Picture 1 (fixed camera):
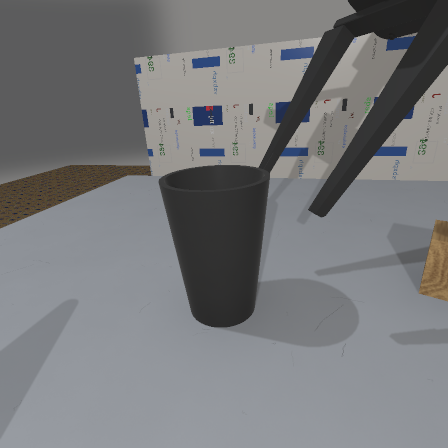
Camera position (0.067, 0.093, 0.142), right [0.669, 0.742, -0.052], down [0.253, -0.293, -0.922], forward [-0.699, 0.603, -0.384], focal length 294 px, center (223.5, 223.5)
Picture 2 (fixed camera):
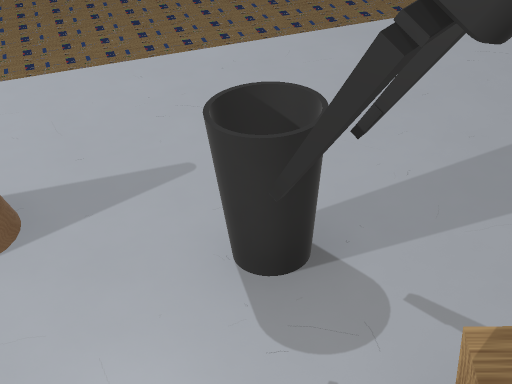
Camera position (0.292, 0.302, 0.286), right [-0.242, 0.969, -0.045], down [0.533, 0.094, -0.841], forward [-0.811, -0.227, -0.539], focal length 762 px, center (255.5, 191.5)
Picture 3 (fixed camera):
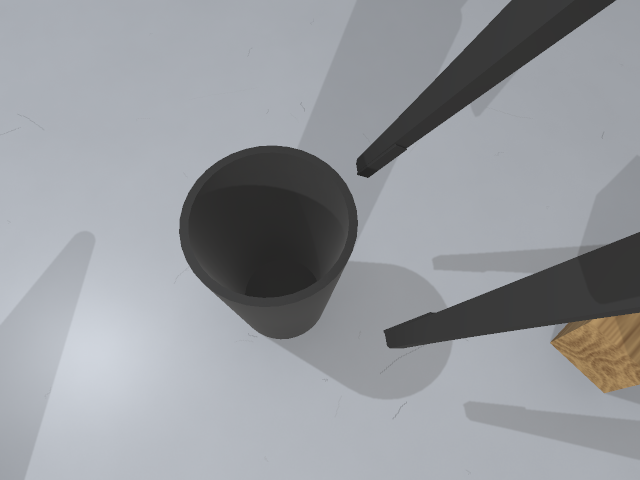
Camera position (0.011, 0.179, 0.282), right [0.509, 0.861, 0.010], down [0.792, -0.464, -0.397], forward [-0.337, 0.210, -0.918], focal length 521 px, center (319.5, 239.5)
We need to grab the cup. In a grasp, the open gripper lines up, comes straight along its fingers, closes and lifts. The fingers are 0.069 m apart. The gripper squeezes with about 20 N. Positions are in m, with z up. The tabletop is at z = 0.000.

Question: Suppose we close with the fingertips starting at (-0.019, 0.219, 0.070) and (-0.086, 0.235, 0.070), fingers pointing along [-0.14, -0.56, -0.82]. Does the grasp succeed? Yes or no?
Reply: No
